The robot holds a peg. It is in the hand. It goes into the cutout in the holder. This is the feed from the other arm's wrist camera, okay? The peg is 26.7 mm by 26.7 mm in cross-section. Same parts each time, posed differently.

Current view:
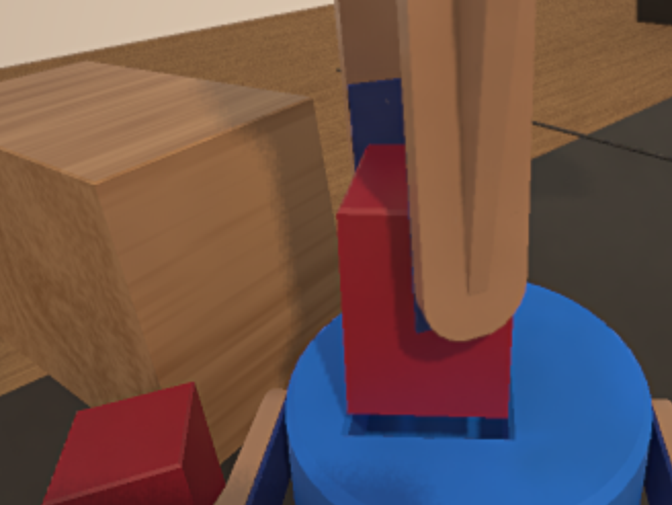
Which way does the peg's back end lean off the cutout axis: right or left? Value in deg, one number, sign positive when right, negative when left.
0
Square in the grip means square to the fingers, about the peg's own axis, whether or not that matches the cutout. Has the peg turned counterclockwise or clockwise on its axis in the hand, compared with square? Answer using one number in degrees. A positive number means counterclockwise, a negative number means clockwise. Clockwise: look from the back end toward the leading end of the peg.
-24
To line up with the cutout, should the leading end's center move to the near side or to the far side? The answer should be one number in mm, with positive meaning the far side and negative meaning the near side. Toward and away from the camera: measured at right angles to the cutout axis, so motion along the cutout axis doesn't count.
0.0
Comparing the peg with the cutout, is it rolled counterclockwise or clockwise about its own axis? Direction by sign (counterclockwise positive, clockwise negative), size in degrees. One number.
0

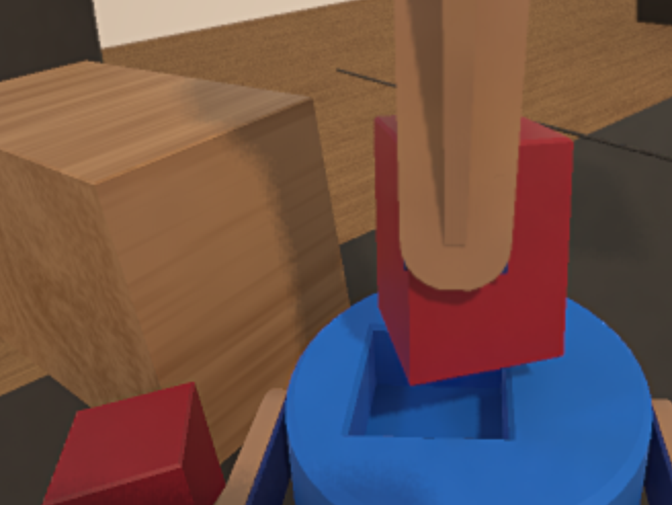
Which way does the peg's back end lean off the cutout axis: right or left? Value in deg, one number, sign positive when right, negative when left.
0
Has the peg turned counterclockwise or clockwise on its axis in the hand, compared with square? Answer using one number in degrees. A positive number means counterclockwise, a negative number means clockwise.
20
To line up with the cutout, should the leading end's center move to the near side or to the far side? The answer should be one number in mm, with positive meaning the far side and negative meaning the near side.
0.2
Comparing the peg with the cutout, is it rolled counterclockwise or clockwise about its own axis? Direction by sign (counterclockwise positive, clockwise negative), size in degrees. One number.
20

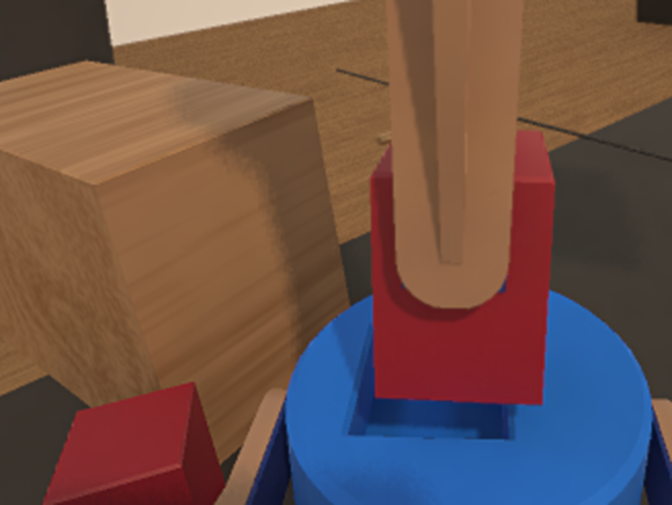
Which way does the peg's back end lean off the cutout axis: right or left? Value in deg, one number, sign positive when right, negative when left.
0
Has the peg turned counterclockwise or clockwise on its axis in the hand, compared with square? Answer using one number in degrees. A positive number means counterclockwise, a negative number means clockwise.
-1
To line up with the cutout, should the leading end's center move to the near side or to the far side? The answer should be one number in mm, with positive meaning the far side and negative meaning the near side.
3.0
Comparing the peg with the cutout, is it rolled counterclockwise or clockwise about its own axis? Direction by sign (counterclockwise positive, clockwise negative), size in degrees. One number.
-2

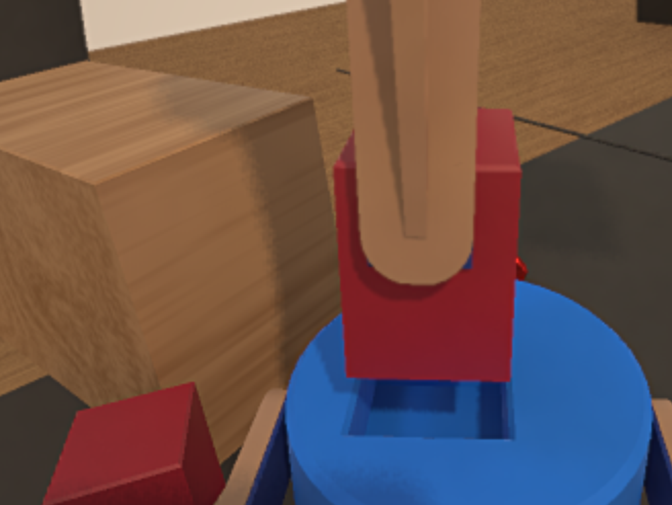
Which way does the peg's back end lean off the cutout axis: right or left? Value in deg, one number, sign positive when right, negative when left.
0
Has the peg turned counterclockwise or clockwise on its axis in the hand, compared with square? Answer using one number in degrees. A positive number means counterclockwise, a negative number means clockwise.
0
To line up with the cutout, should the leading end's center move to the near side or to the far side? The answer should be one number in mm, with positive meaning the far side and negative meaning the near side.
0.0
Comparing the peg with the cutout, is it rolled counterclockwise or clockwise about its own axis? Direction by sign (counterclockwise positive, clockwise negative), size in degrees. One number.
0

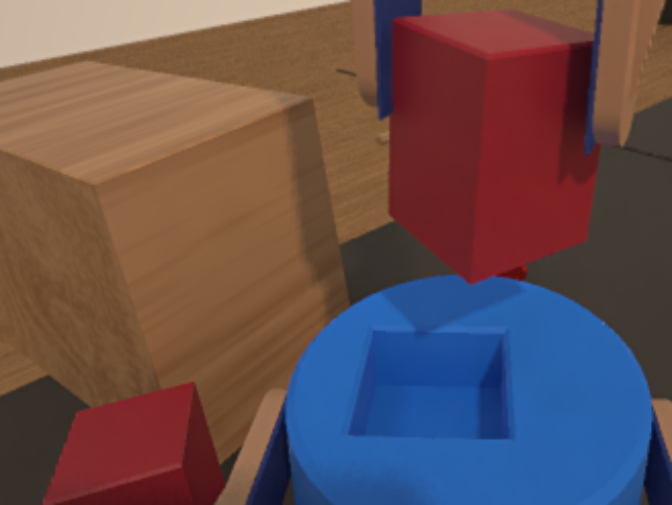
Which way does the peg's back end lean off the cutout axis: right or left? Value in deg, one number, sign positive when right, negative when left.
3
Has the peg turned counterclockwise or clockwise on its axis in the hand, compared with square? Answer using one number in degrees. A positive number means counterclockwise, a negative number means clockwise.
-31
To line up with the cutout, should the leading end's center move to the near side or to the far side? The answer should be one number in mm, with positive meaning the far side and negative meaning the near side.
-9.6

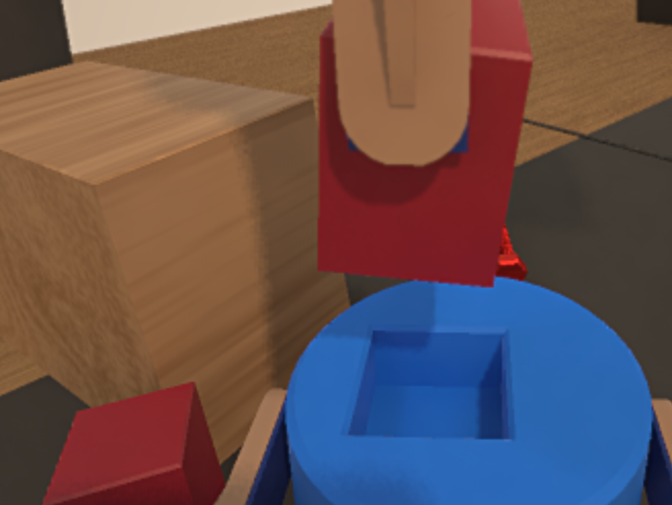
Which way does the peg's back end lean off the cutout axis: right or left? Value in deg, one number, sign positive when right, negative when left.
5
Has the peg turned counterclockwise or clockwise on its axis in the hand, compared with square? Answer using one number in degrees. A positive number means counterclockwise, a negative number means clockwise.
0
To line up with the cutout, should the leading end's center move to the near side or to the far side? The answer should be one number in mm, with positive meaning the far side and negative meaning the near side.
-0.3
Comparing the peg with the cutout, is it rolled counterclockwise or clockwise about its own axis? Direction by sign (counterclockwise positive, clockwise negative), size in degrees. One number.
1

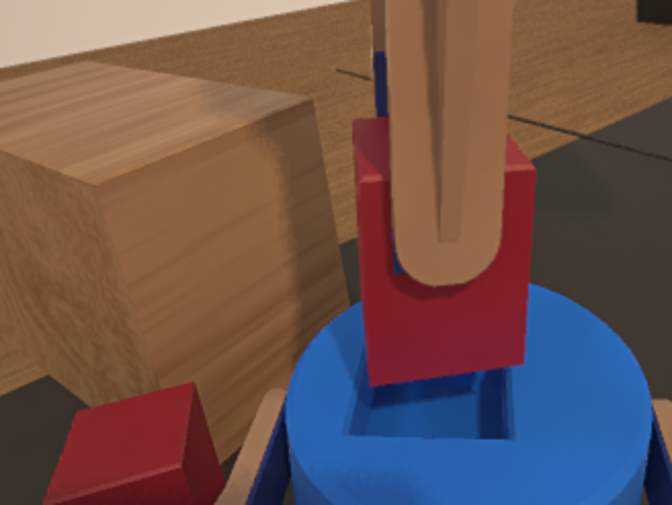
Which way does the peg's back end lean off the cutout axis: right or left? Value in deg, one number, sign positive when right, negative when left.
0
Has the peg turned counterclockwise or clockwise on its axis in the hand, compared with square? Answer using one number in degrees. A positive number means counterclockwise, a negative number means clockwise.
0
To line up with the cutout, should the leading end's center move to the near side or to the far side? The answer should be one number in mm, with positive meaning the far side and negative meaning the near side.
-3.8
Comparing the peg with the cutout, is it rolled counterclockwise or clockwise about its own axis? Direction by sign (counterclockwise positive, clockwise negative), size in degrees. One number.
13

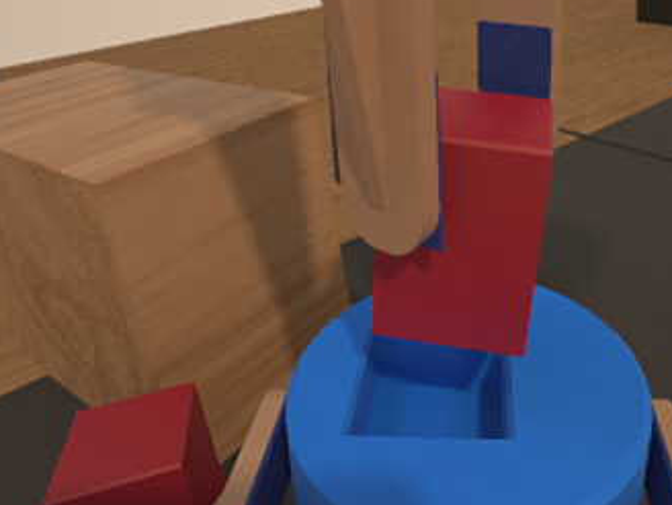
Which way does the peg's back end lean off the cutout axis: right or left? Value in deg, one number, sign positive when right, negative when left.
4
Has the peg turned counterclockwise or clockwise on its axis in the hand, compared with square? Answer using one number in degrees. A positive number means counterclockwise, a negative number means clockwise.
26
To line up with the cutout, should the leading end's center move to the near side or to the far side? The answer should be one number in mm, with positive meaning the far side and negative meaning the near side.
-6.7
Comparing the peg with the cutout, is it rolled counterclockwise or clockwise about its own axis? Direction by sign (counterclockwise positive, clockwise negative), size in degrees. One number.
-7
